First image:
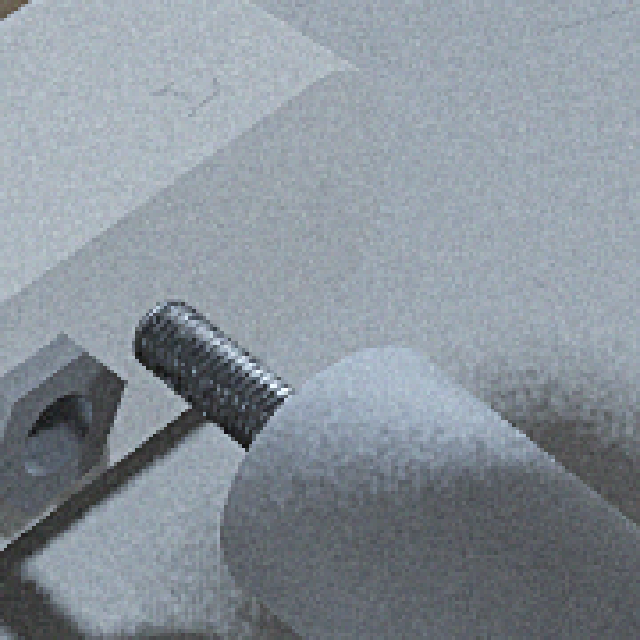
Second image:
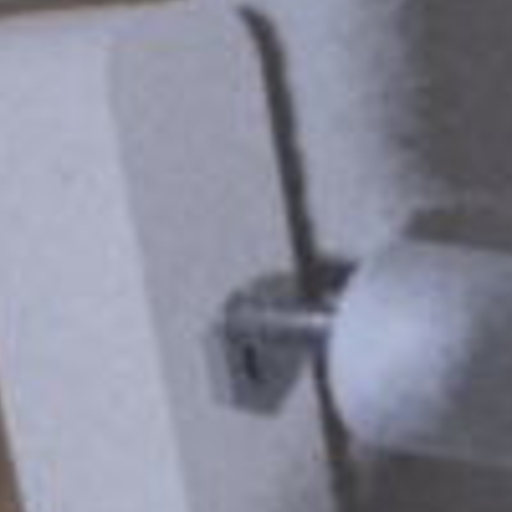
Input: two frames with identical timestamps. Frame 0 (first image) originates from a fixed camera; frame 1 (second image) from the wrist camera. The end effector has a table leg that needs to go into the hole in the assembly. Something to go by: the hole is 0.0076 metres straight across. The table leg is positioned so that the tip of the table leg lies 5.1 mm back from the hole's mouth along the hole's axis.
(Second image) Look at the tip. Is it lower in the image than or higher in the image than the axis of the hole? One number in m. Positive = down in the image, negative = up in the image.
-0.0041
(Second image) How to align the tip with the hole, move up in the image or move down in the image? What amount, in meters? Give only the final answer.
down, 0.0041 m
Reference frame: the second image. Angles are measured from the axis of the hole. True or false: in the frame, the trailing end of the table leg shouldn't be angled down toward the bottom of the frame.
True
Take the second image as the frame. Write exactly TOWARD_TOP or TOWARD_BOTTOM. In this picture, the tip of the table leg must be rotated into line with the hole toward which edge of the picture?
TOWARD_BOTTOM
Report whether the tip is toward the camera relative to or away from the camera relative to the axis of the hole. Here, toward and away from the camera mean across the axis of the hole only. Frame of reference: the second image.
toward
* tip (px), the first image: (160,330)
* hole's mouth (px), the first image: (57,434)
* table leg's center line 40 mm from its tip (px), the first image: (508,613)
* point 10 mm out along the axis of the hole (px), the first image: (145,498)
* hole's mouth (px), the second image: (263,354)
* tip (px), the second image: (235,317)
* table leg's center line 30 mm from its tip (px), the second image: (466,354)
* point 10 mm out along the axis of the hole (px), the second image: (335,355)
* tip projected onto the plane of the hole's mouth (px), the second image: (198,316)
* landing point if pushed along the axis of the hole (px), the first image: (114,299)
